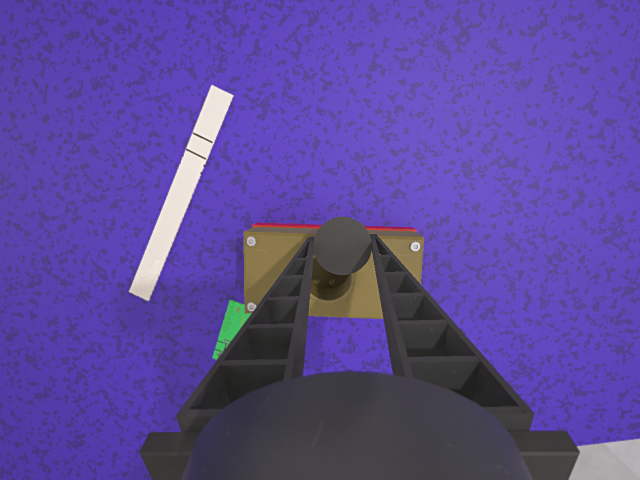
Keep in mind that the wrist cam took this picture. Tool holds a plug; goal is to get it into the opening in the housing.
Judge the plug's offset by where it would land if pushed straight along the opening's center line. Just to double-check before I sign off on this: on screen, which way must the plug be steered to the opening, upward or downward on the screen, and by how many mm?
Downward, 24 mm
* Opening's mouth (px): [327, 277]
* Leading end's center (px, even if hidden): [342, 238]
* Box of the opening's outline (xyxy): [304, 253, 351, 300]
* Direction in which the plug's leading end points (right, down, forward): [0.06, -0.16, 0.99]
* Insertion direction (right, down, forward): [0.06, -0.16, 0.99]

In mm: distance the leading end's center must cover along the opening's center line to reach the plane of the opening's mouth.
Unclear from nearly end-on: about 0 to 19 mm. A side view would settle it.
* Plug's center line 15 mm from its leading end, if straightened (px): [342, 242]
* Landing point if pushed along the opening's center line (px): [342, 238]
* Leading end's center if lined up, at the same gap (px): [327, 277]
